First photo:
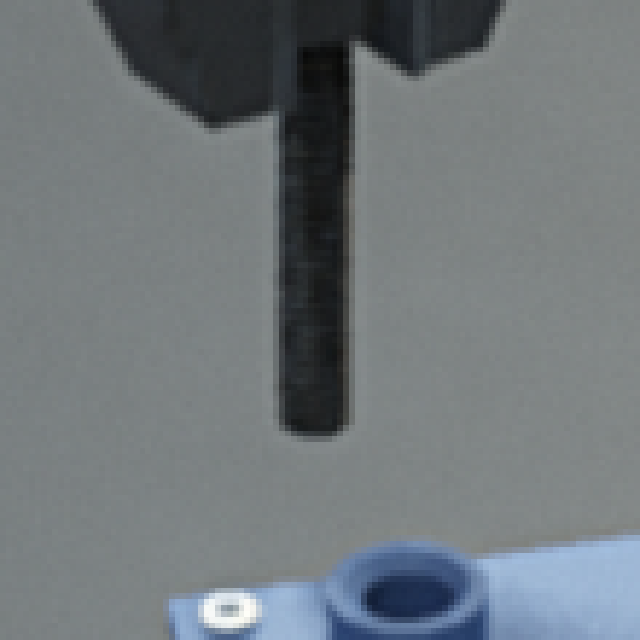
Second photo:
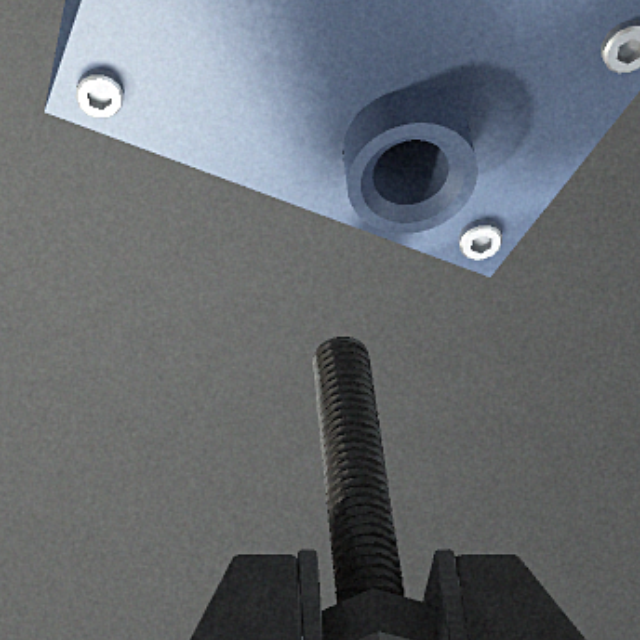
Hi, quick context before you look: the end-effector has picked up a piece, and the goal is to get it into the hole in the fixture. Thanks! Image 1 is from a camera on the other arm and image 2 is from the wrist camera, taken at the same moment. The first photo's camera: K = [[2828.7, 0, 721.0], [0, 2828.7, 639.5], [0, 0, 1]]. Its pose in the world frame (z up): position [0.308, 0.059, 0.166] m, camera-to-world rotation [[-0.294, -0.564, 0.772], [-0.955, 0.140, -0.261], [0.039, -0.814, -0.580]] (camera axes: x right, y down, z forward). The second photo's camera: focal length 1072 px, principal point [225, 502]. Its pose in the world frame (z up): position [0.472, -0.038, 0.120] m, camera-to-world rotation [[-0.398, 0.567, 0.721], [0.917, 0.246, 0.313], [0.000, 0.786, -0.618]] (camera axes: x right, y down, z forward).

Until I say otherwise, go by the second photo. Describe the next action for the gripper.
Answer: Tilt the piece's rear end 5 deg further from the camera, pivoting on its tip. Move the piece 12.1 mm to the right and 24.2 mm nearer to the camera. Then push it straight in.
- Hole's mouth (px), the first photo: [407, 585]
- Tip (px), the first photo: [314, 420]
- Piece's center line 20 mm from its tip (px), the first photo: [314, 256]
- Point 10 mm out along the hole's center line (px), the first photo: [404, 500]
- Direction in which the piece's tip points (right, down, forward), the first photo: [-0.09, 0.77, 0.63]
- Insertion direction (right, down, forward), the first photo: [-0.04, 0.81, 0.58]
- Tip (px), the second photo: [340, 357]
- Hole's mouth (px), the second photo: [412, 181]
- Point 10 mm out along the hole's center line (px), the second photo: [421, 232]
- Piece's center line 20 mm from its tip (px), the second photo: [353, 457]
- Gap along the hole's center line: 3.9 mm
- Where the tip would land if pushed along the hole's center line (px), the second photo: [338, 337]
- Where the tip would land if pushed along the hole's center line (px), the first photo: [316, 452]

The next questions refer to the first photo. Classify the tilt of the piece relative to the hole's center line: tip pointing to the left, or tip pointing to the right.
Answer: Left

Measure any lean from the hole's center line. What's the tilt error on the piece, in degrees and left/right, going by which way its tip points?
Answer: 2° left
